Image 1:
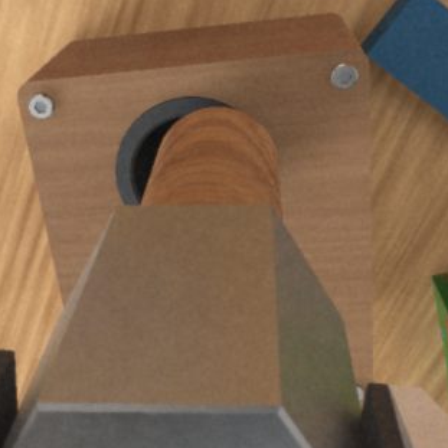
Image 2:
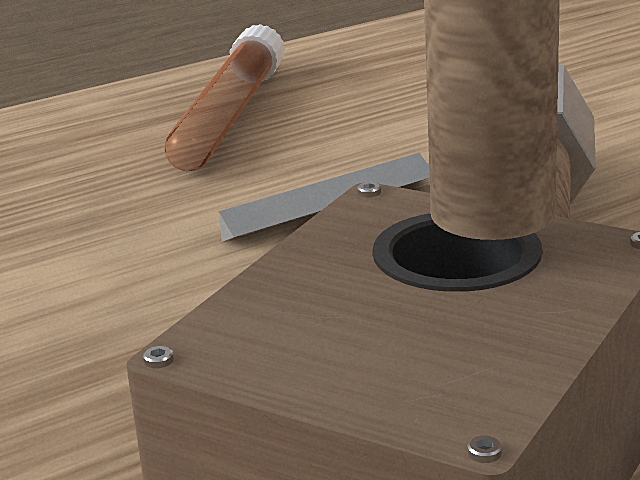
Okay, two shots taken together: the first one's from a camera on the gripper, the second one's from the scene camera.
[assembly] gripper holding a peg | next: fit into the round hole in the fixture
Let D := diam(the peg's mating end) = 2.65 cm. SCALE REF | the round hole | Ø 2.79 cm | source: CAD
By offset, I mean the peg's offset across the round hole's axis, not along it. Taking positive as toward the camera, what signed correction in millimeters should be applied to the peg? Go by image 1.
-5.9 mm
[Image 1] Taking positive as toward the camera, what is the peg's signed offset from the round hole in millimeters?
+5.9 mm
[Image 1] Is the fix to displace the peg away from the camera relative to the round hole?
Yes
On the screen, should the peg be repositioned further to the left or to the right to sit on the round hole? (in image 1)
It should be repositioned further to the left.
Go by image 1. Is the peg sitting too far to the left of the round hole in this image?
No
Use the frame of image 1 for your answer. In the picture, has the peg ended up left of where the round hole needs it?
No
